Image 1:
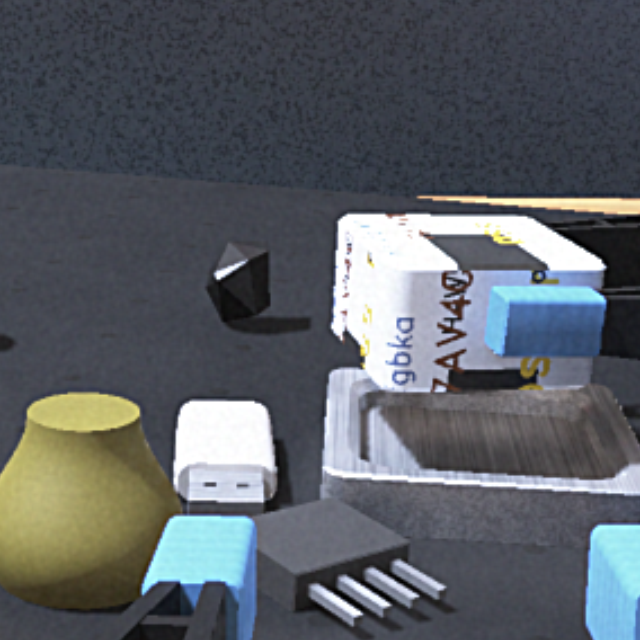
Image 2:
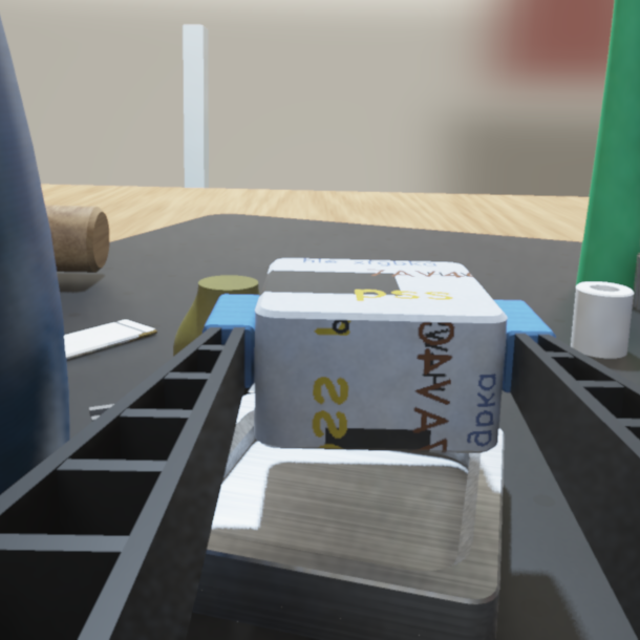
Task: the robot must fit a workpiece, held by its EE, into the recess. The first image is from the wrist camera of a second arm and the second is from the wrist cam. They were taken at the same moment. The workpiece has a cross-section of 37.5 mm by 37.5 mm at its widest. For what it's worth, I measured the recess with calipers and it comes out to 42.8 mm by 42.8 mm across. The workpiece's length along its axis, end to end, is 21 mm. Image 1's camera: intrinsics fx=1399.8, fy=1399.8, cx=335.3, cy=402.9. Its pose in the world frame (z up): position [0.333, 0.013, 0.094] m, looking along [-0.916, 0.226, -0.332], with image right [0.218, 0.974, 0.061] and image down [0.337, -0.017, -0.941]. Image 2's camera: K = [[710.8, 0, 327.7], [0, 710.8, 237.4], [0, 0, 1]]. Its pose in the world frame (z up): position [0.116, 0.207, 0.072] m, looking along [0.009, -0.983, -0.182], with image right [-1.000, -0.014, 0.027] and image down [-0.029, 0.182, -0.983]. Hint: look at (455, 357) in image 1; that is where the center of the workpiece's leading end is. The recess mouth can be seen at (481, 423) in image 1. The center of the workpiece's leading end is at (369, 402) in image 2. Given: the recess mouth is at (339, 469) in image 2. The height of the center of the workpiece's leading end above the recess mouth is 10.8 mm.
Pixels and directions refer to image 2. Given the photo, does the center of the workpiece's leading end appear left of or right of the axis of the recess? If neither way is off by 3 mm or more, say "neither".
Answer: Right
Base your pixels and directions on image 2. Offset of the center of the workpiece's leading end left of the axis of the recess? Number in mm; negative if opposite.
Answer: -4.9
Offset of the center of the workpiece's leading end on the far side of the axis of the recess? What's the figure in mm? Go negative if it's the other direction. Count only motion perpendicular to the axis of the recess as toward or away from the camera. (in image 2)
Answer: 4.3
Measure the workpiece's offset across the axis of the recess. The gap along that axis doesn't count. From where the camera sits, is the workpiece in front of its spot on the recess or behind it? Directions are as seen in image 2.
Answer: behind
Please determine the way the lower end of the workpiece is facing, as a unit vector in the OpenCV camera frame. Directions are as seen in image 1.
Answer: [-0.06, 0.94, 0.33]
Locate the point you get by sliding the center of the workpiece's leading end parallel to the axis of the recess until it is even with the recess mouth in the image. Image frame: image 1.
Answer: (450, 414)
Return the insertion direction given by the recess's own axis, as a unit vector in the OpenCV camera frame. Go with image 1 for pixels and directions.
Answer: [-0.06, 0.94, 0.33]
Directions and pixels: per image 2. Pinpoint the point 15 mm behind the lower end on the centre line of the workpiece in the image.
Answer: (373, 319)
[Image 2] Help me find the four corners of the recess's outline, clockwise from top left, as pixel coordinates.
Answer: (263, 405), (472, 433), (455, 568), (168, 517)
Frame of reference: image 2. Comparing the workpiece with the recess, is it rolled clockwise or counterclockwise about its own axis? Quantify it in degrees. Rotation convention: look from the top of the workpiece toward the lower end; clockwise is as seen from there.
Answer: 15° counterclockwise
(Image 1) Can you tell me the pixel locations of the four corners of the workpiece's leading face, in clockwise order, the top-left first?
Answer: (333, 328), (515, 327), (590, 388), (385, 392)
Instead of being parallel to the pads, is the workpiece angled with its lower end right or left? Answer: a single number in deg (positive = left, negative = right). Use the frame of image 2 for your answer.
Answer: 0
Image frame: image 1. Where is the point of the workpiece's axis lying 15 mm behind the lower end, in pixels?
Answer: (463, 274)
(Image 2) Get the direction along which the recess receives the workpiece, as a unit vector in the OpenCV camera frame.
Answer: [-0.03, 0.98, 0.18]
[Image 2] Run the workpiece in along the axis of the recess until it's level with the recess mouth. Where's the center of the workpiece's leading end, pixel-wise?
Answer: (367, 459)
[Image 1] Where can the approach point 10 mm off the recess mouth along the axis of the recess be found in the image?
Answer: (486, 370)
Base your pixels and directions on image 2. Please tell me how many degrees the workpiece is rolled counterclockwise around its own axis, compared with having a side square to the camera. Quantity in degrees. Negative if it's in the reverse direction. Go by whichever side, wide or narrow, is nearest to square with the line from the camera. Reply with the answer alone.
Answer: 4
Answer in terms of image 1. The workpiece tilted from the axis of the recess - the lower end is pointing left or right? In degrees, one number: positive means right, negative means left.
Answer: 0
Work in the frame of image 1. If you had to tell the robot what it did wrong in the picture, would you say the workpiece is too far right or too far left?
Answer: I'd say it's too far left.
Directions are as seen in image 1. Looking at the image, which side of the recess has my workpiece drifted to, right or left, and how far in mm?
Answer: Left, 5.6 mm
